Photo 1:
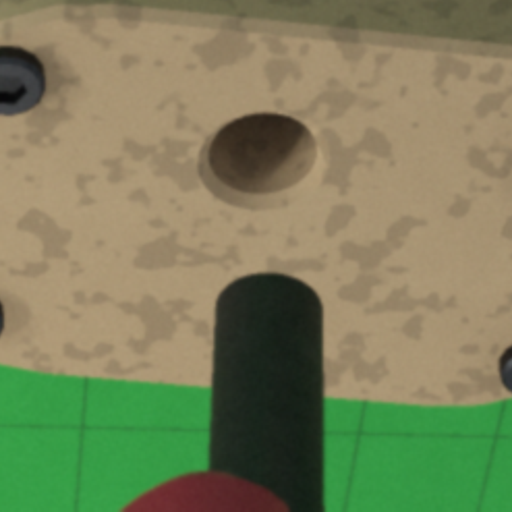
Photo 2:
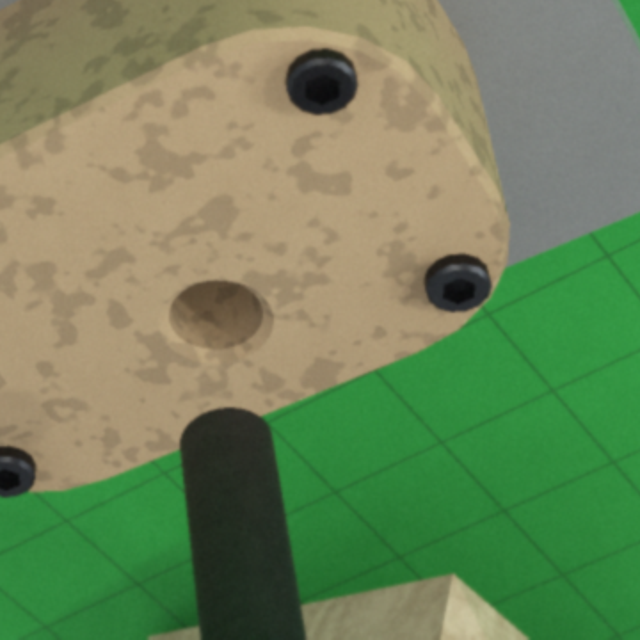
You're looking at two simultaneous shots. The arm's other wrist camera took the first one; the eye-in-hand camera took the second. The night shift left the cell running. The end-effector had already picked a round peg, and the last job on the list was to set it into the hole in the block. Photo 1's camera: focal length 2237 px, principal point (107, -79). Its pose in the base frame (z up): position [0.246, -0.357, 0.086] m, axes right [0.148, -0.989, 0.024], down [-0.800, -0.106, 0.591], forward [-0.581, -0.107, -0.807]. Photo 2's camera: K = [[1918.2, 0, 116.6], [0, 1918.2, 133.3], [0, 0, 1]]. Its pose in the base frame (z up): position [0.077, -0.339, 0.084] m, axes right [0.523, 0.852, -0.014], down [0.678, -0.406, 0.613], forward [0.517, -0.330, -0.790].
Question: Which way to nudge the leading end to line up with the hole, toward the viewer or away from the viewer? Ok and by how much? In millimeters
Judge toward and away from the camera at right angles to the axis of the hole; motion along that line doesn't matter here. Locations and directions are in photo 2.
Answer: Away, 0.6 mm

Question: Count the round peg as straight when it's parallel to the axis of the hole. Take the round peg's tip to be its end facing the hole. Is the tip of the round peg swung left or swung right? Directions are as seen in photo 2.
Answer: It's swung left.

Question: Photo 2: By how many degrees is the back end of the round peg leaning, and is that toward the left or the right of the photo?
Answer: 4°, toward the right.

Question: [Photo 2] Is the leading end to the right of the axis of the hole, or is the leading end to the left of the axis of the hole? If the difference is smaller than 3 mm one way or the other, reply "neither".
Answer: neither

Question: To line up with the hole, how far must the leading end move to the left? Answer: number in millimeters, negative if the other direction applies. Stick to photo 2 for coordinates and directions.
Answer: 0.3

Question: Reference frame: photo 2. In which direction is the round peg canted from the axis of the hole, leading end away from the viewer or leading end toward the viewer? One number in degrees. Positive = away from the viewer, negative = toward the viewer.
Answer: 4
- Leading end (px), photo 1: (269, 310)
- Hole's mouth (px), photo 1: (263, 161)
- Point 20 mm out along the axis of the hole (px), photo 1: (294, 418)
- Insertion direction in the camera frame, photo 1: [-0.02, -0.59, 0.81]
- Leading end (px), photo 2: (226, 442)
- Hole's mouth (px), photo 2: (216, 322)
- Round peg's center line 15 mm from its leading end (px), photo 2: (250, 621)
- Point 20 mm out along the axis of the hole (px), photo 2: (225, 548)
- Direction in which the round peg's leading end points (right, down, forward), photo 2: [-0.05, -0.55, 0.83]
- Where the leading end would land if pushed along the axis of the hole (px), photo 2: (220, 315)
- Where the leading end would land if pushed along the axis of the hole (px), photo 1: (252, 165)

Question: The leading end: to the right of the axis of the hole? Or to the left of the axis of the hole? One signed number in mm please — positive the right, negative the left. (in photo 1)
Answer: -0.7

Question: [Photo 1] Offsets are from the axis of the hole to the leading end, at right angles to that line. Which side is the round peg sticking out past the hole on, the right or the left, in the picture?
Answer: left
